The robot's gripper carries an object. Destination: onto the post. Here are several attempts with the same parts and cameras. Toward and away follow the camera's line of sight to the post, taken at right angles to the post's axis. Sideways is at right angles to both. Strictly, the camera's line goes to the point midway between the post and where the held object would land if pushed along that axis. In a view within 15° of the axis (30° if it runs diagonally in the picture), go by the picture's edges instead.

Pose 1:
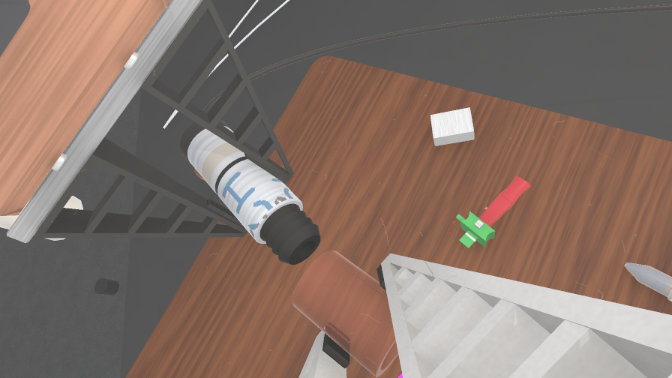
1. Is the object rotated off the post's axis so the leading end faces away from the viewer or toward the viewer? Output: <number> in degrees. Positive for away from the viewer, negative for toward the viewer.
4
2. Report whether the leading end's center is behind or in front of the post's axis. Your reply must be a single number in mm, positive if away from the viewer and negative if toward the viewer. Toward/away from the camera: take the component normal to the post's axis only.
2
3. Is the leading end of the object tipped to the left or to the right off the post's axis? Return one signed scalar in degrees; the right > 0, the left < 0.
-9
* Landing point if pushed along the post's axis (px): (299, 259)
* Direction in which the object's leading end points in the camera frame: [-0.75, -0.47, 0.46]
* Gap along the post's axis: 9 mm

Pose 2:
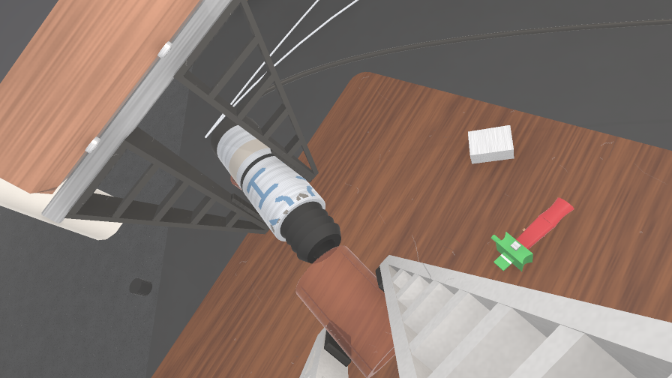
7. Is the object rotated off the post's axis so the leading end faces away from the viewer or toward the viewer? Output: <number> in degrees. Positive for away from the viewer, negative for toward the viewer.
-5
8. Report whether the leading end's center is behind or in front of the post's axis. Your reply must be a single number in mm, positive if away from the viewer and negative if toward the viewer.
3
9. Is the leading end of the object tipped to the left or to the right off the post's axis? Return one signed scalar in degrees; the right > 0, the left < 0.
-4
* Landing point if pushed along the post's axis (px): (315, 262)
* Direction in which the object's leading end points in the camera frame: [-0.65, -0.61, 0.44]
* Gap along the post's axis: 4 mm

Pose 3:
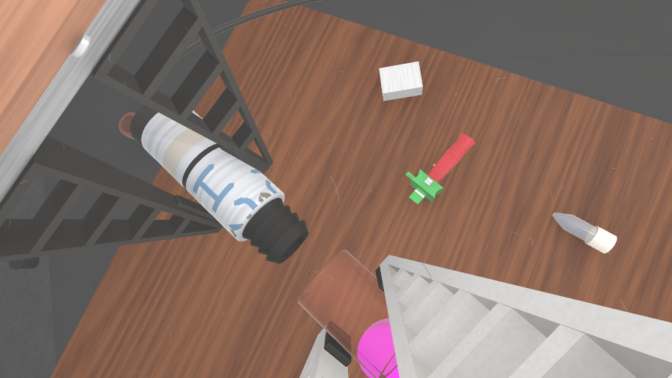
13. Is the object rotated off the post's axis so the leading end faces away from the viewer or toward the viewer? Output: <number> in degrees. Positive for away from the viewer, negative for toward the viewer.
2
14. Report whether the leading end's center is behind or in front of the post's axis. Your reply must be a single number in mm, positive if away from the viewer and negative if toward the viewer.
5
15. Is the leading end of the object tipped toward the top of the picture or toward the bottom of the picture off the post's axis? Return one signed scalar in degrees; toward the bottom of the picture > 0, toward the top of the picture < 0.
0
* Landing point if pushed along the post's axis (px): (295, 250)
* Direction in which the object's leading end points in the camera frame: [-0.73, -0.63, 0.25]
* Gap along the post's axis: 12 mm

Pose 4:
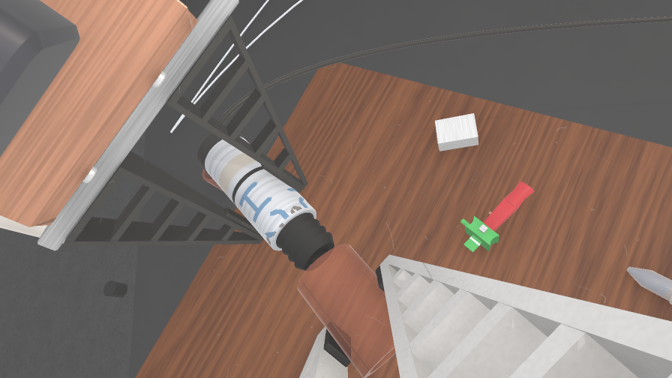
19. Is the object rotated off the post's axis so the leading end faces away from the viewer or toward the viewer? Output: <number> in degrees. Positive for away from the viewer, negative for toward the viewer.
-1
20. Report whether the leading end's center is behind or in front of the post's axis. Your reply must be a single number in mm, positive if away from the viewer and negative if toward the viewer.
-6
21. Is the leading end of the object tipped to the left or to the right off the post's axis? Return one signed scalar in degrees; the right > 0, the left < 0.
3
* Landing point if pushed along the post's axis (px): (312, 254)
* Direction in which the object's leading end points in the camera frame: [-0.61, -0.66, 0.44]
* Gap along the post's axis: 6 mm

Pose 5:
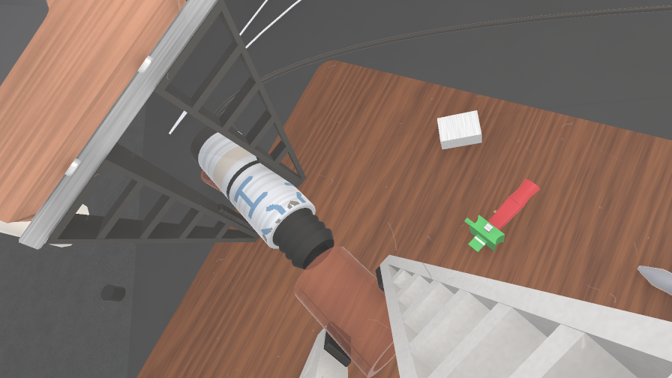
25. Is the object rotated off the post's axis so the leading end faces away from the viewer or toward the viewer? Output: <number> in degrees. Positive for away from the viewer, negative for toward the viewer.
2
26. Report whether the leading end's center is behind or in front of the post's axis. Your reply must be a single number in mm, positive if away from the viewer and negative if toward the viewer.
2
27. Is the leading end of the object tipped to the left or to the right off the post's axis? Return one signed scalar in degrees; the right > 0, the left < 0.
-2
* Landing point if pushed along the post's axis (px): (313, 263)
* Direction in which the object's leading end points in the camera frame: [-0.67, -0.57, 0.48]
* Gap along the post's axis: 4 mm

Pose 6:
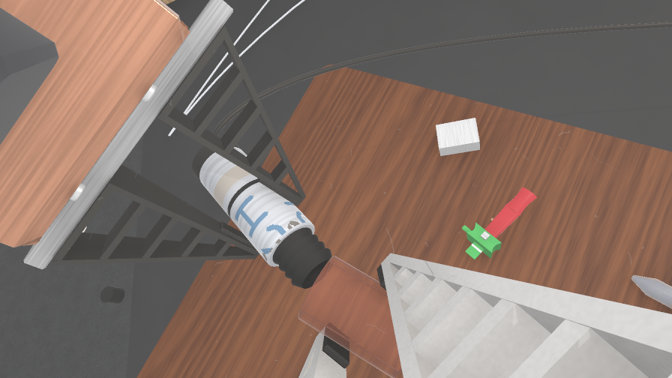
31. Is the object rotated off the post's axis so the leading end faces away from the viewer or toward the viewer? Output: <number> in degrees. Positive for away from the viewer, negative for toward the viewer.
-12
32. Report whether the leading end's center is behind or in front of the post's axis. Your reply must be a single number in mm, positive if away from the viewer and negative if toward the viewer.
-6
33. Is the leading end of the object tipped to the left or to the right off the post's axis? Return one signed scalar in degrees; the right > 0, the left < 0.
-17
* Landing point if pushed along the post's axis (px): (306, 275)
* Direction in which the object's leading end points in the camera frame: [-0.86, -0.47, 0.18]
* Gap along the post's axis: 5 mm

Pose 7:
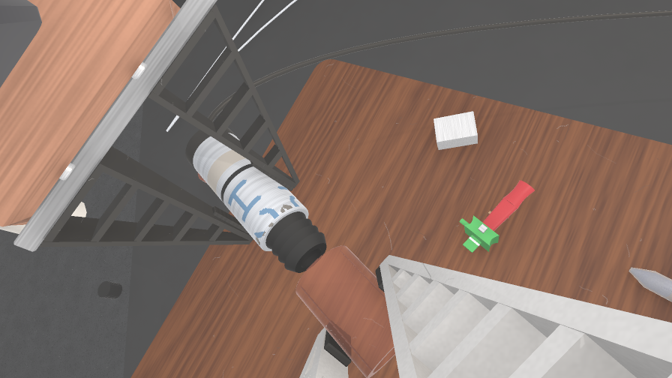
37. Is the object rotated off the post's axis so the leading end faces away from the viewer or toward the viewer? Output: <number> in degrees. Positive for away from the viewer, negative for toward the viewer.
0
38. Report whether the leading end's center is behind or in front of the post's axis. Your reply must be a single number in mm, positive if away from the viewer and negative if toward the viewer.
0
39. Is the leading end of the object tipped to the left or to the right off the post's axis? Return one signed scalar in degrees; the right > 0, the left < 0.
0
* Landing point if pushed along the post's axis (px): (311, 258)
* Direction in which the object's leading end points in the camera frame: [-0.65, -0.61, 0.44]
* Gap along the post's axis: 6 mm

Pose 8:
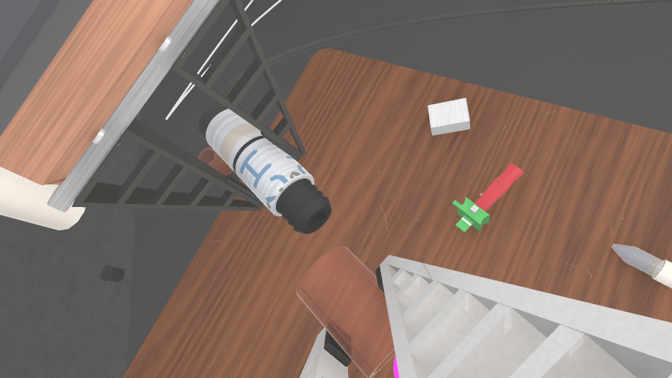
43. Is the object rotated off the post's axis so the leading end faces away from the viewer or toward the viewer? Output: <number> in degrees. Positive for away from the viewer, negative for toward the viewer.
0
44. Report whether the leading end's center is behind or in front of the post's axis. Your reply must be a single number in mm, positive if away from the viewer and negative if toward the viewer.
-7
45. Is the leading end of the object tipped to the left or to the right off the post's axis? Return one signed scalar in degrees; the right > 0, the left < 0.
0
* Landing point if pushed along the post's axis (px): (289, 235)
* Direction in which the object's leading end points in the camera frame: [-0.66, -0.62, 0.42]
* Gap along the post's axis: 17 mm
